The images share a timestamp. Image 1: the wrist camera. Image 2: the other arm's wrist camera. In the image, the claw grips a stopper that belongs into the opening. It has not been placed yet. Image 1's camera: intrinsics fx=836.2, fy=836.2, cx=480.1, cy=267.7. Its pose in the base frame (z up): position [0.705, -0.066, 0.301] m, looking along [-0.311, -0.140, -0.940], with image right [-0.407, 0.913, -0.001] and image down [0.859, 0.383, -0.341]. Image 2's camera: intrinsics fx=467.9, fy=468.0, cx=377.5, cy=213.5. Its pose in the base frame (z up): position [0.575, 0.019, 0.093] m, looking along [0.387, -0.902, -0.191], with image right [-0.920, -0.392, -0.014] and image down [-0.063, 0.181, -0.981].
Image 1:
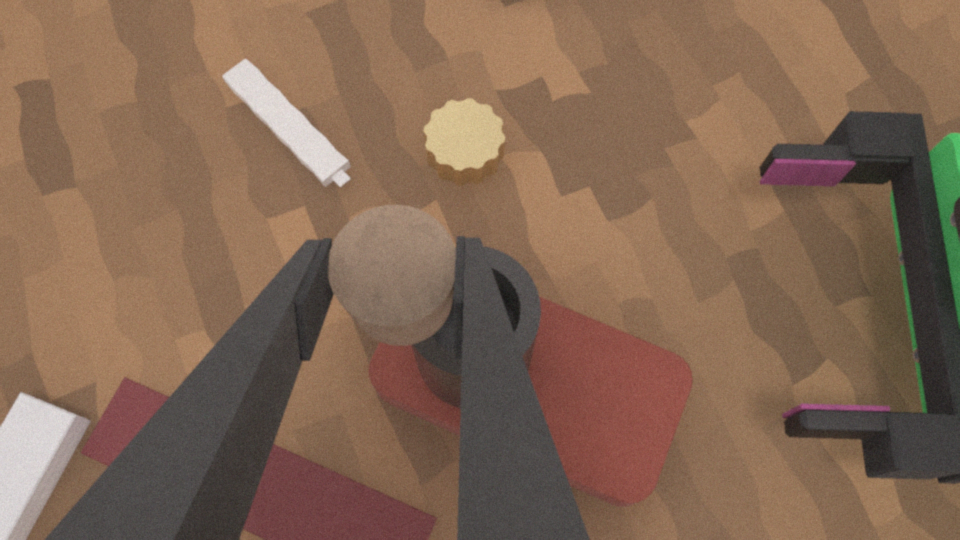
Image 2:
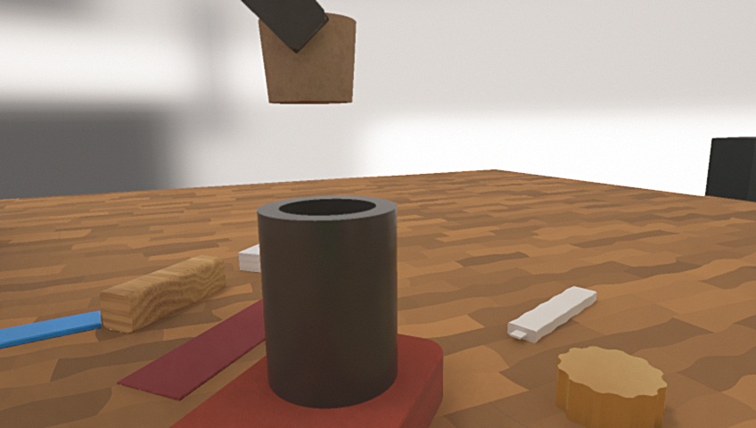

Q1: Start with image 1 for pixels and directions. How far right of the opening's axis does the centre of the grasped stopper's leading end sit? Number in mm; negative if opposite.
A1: -18.3
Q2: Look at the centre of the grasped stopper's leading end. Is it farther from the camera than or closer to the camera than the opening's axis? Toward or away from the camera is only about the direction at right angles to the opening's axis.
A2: Closer
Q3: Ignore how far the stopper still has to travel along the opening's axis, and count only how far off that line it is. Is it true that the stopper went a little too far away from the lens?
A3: No
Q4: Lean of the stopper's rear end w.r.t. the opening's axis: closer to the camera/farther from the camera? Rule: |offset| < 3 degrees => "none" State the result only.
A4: none
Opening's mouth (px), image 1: (472, 309)
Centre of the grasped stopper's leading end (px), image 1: (401, 296)
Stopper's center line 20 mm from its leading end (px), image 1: (394, 269)
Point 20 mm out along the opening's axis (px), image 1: (471, 287)
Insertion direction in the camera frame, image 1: [0.00, 0.34, 0.94]
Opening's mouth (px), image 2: (327, 206)
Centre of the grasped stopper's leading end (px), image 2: (311, 102)
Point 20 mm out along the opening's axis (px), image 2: (325, 135)
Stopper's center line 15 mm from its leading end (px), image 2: (309, 52)
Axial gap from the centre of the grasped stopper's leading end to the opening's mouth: 29.8 mm
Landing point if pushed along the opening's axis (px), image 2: (314, 197)
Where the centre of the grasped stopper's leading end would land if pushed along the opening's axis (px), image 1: (411, 328)
